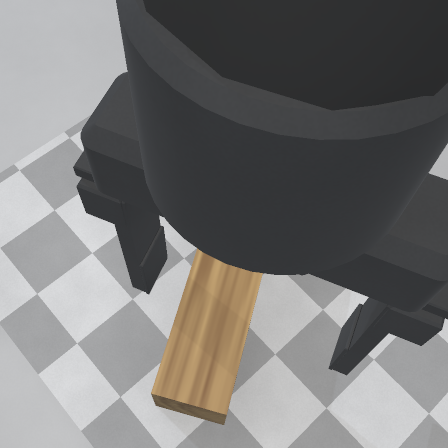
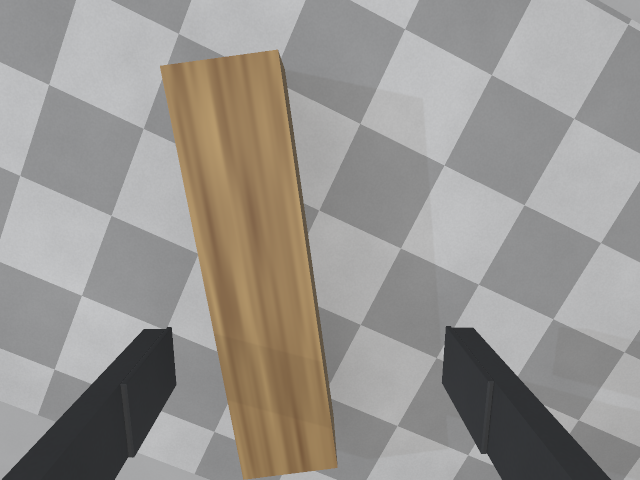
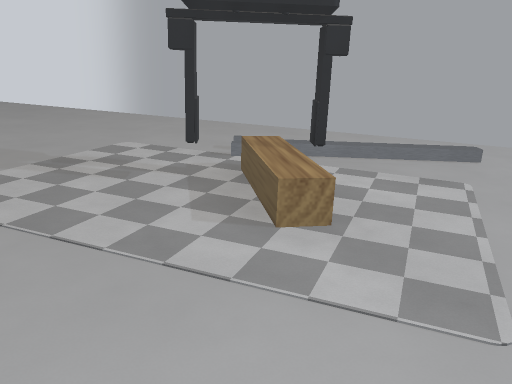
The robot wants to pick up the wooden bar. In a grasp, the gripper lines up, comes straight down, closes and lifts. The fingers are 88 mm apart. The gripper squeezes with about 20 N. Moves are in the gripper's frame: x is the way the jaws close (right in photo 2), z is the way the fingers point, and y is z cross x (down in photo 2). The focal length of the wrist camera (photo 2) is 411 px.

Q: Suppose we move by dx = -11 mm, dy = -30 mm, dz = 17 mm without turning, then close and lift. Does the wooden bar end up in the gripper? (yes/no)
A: yes
